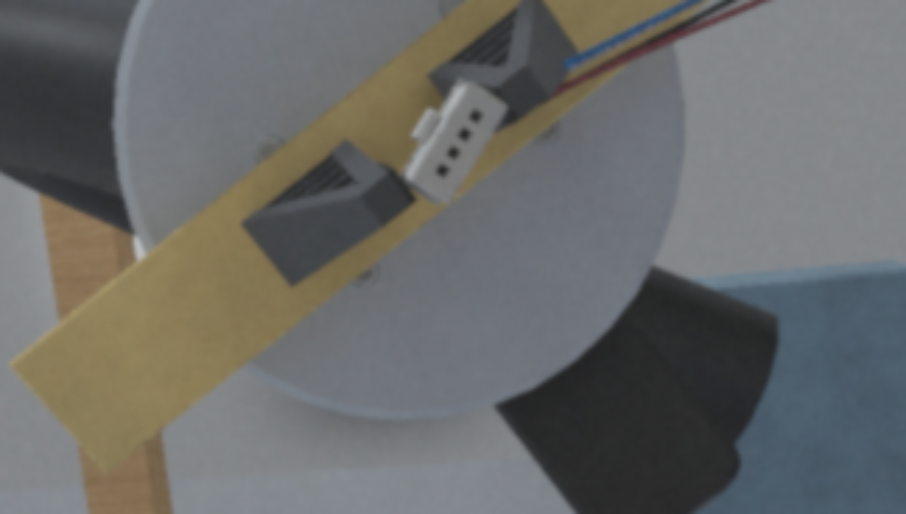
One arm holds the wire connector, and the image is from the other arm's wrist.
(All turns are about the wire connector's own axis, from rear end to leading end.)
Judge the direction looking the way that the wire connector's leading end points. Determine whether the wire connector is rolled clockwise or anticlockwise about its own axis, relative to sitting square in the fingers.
Clockwise
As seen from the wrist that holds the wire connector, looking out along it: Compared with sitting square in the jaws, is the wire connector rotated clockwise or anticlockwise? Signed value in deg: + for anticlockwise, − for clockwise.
-20
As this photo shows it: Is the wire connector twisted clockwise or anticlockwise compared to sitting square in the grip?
Anticlockwise
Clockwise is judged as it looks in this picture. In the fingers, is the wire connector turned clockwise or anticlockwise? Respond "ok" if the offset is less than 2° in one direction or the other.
Anticlockwise
